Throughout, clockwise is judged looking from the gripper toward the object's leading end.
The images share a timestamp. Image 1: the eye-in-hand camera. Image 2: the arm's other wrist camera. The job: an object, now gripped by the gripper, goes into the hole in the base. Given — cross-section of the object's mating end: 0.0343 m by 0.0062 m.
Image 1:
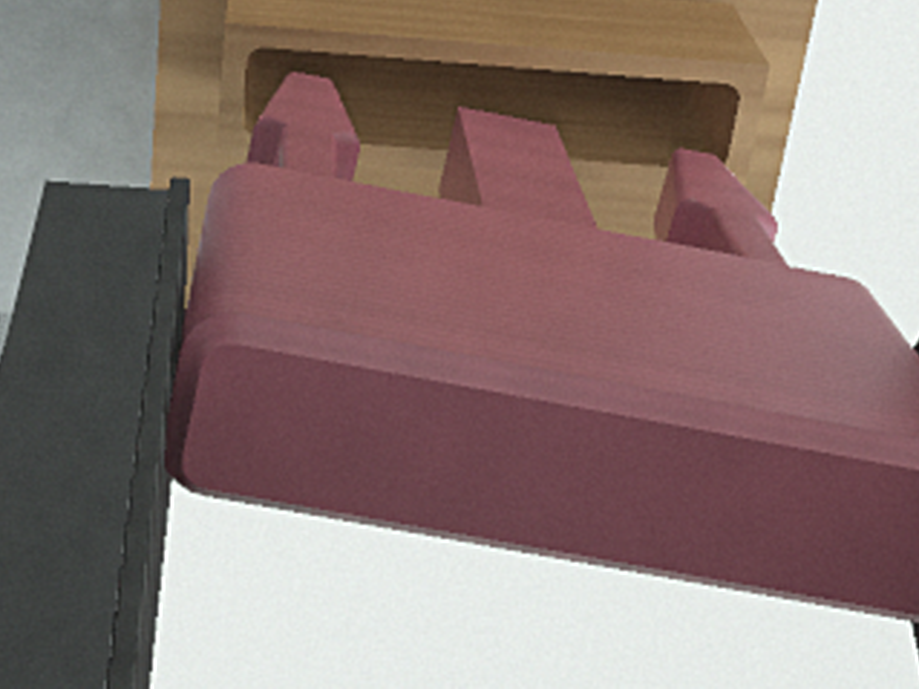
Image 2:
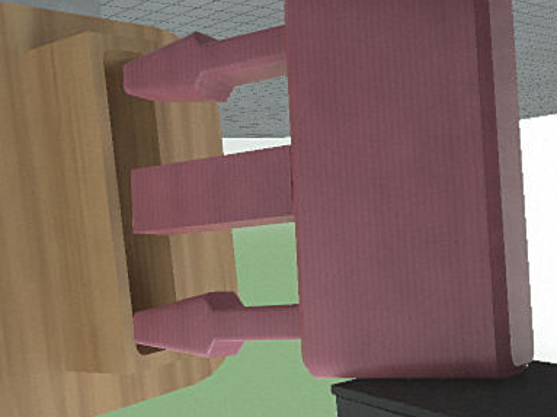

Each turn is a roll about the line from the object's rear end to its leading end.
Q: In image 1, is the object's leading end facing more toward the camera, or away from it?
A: away
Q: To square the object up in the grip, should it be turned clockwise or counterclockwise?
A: counterclockwise
